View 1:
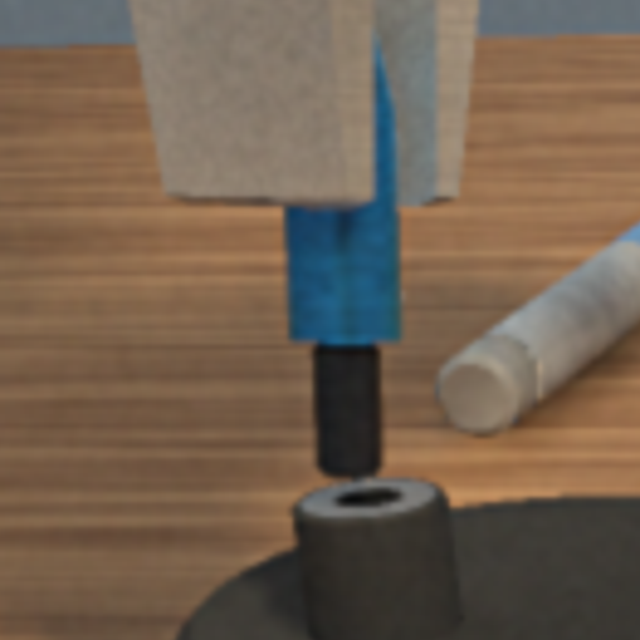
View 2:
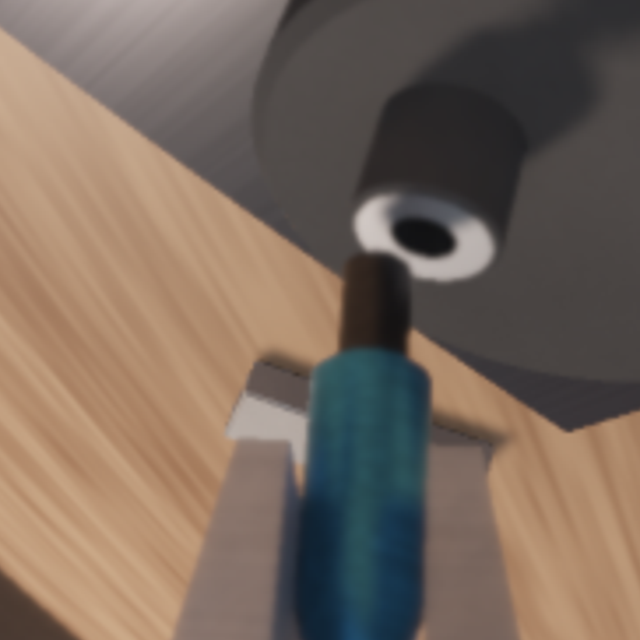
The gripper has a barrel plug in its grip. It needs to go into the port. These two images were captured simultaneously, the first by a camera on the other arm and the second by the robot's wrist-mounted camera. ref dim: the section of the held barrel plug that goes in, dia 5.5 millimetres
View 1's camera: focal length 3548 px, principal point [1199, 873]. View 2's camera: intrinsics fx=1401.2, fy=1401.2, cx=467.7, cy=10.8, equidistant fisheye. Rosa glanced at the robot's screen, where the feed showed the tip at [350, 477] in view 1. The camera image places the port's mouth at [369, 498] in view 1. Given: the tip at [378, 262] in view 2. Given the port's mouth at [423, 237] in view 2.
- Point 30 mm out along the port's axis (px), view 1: [321, 131]
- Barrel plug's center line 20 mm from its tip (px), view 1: [341, 225]
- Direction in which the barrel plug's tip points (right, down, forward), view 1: [-0.02, 0.98, 0.21]
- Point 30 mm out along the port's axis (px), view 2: [328, 581]
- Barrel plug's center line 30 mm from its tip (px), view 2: [358, 618]
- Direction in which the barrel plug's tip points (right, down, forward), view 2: [0.01, -0.69, 0.72]
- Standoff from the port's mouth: 2.8 mm
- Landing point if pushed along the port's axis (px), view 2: [386, 235]
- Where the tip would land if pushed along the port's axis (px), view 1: [354, 509]
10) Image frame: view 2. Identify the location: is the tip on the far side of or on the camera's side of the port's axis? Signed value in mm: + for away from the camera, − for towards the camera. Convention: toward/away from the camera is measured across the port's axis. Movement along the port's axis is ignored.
1.1
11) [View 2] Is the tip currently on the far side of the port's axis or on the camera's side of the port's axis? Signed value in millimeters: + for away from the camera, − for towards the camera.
1.1
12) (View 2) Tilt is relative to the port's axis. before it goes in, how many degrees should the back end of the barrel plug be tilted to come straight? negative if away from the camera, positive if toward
-3°
